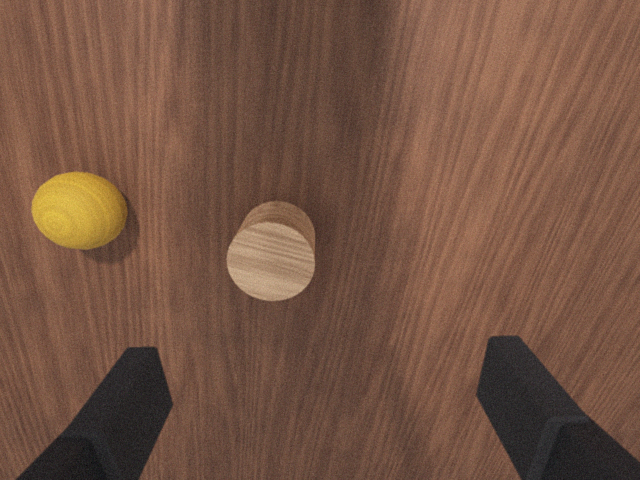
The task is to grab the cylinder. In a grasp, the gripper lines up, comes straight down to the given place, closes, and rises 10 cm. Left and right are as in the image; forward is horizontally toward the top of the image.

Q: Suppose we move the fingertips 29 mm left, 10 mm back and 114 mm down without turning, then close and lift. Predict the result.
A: It's held firmly, and lifts cleanly.

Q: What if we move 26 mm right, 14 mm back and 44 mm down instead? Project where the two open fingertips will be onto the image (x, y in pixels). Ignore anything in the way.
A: [272, 323] and [487, 317]

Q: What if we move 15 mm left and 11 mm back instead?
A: [126, 404] and [427, 395]

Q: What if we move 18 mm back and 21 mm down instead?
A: [197, 368] and [446, 360]

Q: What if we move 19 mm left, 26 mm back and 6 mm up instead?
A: [112, 452] and [412, 442]

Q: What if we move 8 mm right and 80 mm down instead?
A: [244, 258] and [425, 252]

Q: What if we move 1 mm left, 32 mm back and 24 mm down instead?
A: [202, 390] and [435, 382]

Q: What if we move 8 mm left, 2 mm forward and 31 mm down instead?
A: [178, 310] and [424, 303]
